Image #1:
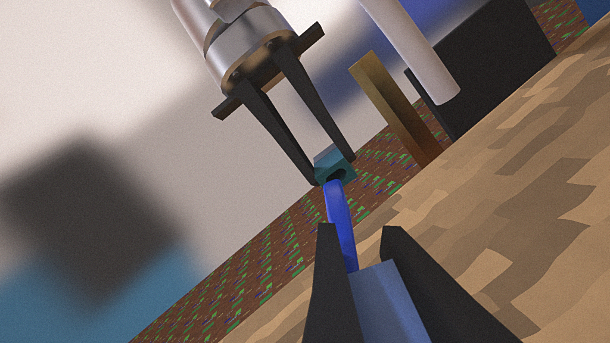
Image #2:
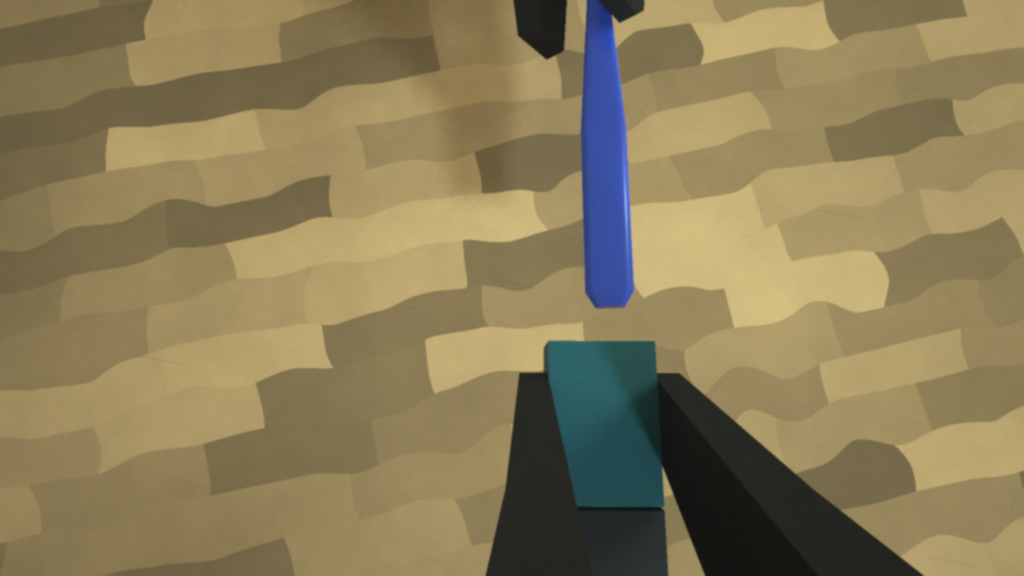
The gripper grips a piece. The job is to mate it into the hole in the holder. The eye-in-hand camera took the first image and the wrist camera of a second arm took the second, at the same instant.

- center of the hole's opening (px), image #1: [336, 177]
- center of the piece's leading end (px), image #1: [331, 182]
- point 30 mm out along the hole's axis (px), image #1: [341, 193]
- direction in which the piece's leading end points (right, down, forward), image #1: [0.01, -0.30, 0.95]
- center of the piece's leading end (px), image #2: [609, 307]
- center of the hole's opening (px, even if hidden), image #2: [595, 344]
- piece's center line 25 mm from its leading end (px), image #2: [606, 212]
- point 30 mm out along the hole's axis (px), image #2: [591, 230]
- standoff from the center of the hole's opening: 9.0 mm
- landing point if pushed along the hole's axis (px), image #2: [611, 343]
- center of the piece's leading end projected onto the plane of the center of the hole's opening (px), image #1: [330, 178]
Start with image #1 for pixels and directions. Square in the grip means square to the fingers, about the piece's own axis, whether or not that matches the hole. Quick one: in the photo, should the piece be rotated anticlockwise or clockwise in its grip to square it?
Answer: It should be rotated clockwise in its grip.
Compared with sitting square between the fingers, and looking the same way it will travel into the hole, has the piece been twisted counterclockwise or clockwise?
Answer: counterclockwise
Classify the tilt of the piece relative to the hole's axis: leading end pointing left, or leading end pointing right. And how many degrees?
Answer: 0°
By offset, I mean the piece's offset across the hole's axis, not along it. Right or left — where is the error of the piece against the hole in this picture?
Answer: Left
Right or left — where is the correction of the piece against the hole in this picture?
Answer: Right
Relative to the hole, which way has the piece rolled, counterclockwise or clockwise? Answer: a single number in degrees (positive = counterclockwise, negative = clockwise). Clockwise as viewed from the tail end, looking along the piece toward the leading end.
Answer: -15
